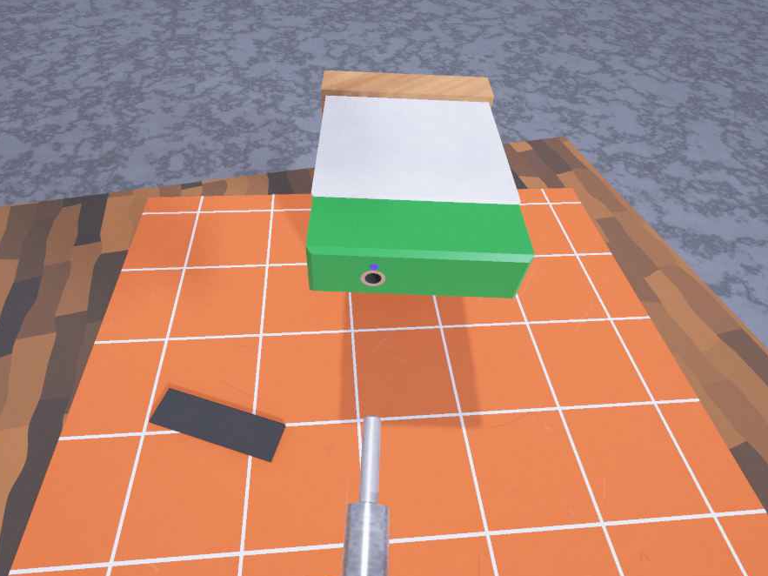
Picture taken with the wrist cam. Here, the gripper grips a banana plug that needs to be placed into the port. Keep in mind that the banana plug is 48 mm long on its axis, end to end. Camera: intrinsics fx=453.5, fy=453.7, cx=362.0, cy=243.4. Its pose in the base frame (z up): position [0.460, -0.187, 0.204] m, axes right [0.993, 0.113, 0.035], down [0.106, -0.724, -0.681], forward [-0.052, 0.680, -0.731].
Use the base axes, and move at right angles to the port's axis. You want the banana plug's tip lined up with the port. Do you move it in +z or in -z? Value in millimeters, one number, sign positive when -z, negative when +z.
-4
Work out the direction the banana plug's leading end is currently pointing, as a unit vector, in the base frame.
[-0.05, 1.00, 0.04]
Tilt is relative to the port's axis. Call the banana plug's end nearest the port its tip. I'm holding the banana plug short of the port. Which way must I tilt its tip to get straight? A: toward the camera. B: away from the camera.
B
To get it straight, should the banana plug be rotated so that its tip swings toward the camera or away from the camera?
Away from the camera
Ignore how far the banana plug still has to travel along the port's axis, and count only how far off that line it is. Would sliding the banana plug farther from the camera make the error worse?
Yes
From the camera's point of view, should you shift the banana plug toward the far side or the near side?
The near side
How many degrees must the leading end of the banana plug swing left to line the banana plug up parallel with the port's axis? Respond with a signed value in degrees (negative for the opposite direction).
2
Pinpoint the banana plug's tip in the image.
[372, 417]
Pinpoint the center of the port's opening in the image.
[373, 278]
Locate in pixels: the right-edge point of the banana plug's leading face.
[378, 417]
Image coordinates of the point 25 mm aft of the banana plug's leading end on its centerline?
[365, 549]
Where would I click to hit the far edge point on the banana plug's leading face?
[372, 419]
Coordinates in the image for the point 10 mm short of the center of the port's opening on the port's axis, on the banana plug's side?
[372, 308]
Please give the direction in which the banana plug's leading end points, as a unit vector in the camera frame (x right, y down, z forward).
[0.06, -0.76, 0.65]
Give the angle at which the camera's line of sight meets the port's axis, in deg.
51°
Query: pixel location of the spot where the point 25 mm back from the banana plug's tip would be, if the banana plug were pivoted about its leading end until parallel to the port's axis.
[371, 548]
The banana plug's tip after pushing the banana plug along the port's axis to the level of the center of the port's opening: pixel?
[373, 287]
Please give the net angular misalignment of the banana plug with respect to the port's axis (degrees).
3°
